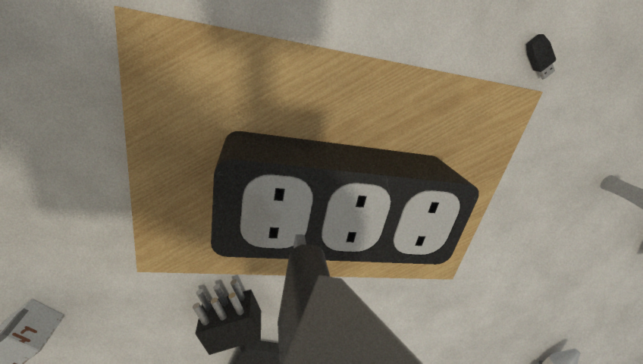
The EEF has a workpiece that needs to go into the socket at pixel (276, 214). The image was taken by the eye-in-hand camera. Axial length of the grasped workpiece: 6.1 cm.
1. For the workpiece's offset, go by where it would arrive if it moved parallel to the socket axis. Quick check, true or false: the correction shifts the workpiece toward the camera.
True
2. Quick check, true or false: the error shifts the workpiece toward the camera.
False
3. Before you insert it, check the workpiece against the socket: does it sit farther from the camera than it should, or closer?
Farther
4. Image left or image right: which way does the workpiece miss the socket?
Image right
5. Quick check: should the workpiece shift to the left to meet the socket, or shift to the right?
It should shift to the left.
